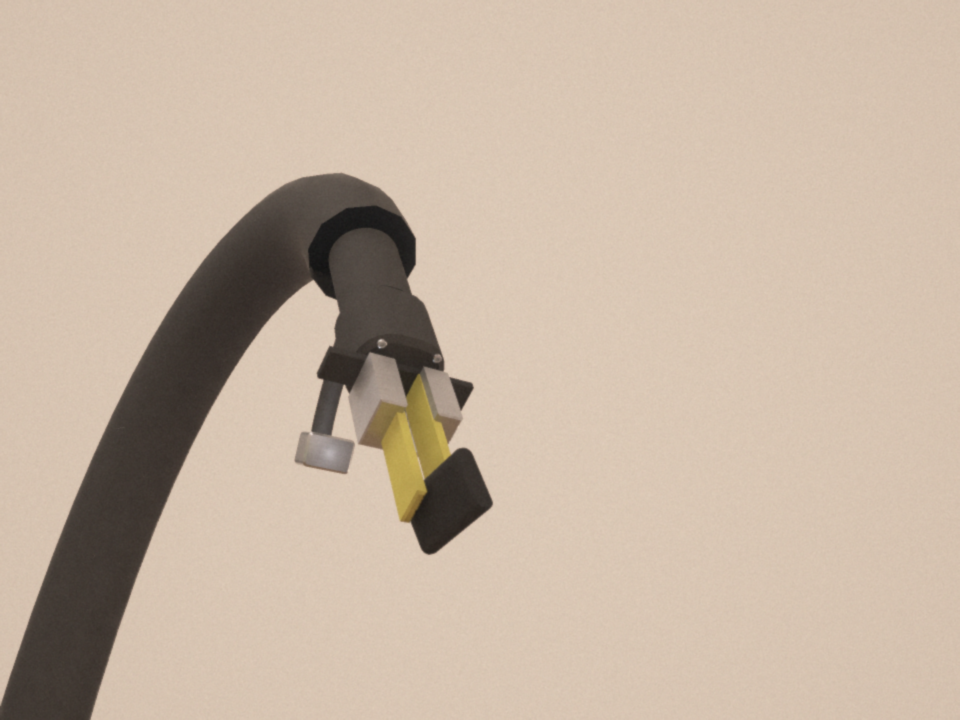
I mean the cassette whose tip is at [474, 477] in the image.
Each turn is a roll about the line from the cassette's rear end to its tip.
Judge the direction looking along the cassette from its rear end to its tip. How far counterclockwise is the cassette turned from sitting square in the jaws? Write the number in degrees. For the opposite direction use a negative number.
-22.2
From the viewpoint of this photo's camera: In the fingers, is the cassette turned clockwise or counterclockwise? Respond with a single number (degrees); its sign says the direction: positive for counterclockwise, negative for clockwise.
22.2
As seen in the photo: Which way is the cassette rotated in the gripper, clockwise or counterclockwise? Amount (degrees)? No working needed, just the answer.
counterclockwise, 22.2°
